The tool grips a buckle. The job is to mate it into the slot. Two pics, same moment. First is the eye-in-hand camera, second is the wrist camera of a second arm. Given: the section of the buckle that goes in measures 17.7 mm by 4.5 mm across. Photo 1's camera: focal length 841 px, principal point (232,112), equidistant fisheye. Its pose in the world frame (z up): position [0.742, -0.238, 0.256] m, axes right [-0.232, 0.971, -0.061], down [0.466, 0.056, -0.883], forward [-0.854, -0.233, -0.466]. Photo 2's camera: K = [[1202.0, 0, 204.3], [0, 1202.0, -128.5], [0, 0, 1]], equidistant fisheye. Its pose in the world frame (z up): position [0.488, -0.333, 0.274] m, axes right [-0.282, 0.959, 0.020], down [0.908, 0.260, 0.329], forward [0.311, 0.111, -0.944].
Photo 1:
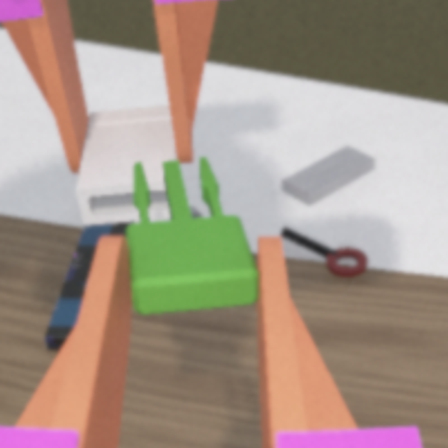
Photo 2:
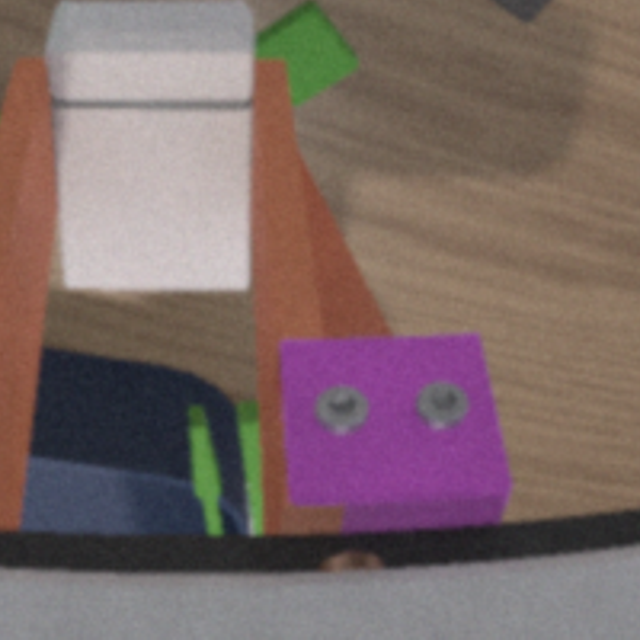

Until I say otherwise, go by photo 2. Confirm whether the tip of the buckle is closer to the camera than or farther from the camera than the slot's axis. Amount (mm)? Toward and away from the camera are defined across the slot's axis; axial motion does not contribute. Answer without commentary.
closer, 16.6 mm

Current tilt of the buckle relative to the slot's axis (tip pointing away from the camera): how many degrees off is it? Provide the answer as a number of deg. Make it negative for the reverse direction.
7

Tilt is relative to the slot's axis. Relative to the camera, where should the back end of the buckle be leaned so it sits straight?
Away from the camera

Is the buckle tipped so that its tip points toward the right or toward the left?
Its tip points toward the left.

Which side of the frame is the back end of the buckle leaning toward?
Right

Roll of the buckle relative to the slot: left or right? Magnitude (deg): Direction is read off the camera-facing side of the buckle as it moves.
right, 5°

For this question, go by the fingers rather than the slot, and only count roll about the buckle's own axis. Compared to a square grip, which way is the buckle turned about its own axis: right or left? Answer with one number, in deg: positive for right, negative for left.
0

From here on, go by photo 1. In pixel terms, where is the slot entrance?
(128,203)

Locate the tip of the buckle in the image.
(170,168)

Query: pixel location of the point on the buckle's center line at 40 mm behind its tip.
(191,269)

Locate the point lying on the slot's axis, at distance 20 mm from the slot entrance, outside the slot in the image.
(124,256)

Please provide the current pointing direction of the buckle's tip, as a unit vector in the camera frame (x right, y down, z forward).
[-0.16, -0.38, 0.91]

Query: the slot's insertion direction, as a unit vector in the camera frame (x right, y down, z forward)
[-0.06, -0.50, 0.86]

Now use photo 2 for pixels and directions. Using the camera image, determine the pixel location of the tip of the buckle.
(251,409)

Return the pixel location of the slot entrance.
(157,262)

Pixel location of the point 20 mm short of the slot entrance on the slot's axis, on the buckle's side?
(160,365)

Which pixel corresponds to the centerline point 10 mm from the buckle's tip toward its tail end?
(258,463)

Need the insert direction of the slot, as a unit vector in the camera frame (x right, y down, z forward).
[0.00, -0.93, -0.37]

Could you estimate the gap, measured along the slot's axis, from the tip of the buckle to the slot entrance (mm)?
11.5 mm

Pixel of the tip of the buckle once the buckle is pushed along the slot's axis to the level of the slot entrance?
(253,347)

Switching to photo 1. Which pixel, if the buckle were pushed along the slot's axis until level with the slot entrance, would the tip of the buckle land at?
(171,140)

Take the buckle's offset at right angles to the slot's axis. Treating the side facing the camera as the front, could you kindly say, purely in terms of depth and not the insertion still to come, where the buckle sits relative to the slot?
In front of it
